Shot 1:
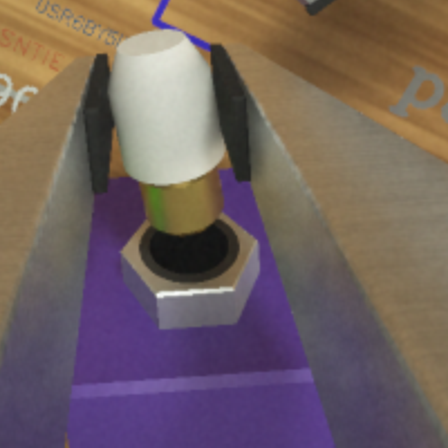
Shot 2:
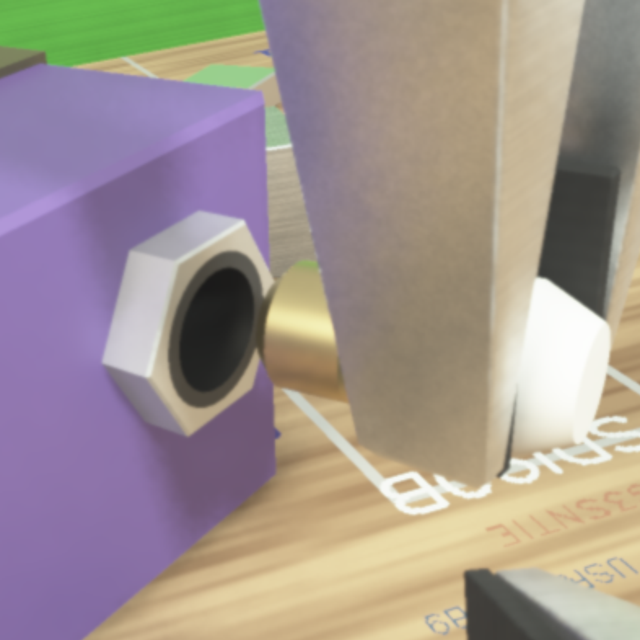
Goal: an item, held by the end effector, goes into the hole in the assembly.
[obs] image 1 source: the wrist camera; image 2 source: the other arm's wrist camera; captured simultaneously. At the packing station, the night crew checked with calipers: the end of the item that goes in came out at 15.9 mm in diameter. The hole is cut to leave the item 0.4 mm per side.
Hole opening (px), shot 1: x=188, y=244
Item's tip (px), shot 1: x=186, y=216
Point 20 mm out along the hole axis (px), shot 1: x=181, y=156
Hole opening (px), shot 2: x=217, y=330
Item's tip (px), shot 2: x=277, y=321
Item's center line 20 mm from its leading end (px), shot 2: x=434, y=352
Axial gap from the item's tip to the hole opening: 0.009 m
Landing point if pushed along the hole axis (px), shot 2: x=216, y=305
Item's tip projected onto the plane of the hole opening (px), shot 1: x=190, y=257
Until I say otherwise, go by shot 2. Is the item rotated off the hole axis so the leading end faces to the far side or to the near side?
Near side
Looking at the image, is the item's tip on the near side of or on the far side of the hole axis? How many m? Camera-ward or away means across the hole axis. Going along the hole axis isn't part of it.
Near side, 0.002 m
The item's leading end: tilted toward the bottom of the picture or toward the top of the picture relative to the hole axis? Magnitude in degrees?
Down, 3°
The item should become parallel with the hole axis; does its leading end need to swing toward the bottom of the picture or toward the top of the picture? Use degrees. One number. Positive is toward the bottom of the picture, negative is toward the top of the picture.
-3
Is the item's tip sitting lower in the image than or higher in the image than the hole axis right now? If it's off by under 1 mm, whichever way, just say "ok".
Higher
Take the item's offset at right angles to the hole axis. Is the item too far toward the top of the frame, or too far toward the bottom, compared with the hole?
Too far toward the top
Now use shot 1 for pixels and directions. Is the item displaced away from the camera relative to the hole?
No
